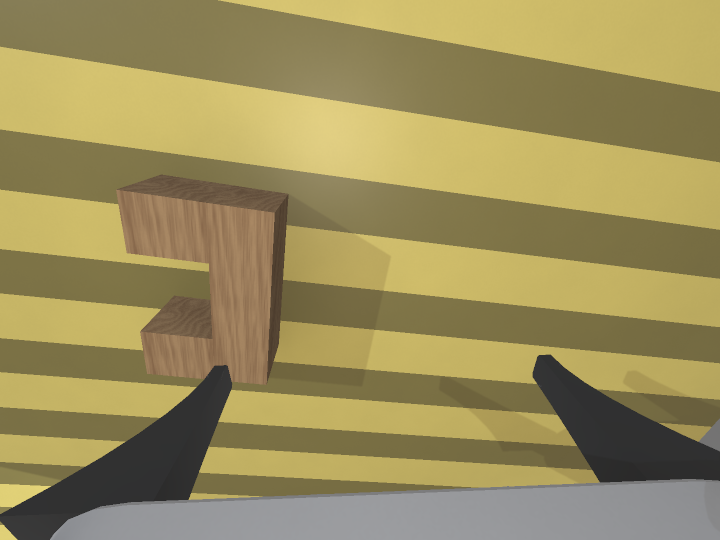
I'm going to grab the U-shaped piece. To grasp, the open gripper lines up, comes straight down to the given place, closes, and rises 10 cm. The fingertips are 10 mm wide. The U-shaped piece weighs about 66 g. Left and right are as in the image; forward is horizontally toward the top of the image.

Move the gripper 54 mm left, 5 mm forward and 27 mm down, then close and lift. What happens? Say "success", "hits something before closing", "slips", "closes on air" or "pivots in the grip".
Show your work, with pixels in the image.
Open fingertips: (116, 320) and (375, 312)
Their height above the table: 35 mm
Way in: clear.
Between the pads: nothing. They close 4 mm short of it.
Answer: closes on air
